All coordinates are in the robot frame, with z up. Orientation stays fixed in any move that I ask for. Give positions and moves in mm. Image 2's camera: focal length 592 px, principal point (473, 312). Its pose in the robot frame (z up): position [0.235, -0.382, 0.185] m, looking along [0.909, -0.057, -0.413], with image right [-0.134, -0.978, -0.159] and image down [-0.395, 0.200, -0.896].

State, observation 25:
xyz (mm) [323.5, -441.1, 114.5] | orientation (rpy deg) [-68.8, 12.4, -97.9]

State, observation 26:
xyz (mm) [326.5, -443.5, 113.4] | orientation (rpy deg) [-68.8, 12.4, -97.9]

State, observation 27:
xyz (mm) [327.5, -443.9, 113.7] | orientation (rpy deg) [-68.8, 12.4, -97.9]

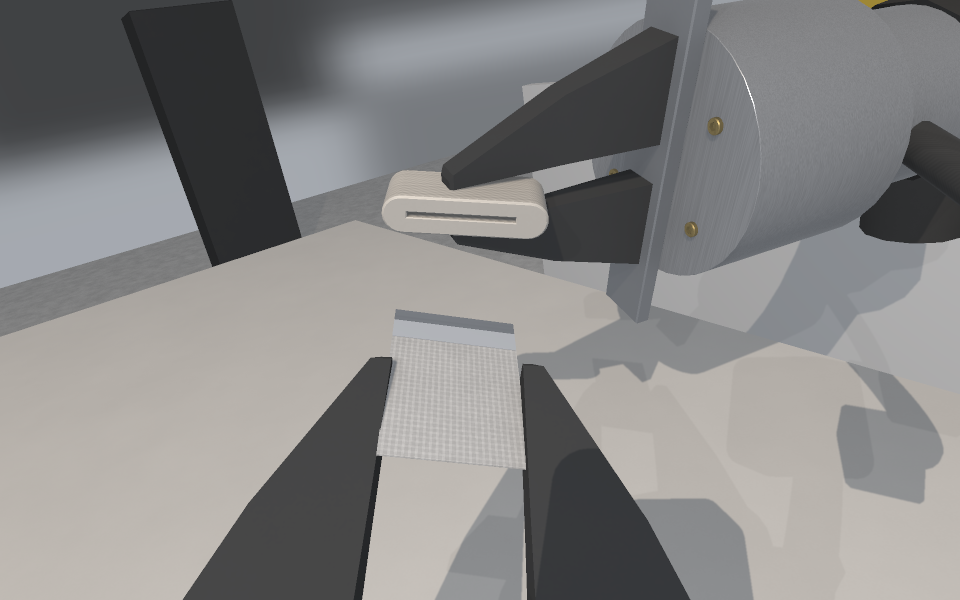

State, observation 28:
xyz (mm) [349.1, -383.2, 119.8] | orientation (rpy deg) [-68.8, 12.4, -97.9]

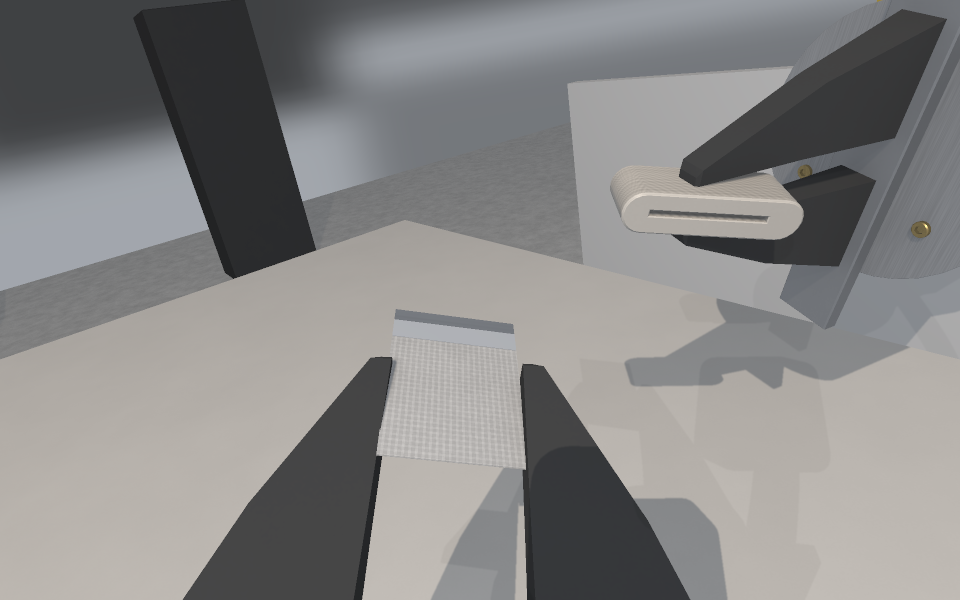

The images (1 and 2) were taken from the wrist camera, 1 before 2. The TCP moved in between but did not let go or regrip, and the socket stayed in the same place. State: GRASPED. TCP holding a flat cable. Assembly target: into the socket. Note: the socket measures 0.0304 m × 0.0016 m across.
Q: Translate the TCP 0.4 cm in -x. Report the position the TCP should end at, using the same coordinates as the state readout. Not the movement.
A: [345.1, -383.2, 119.8]
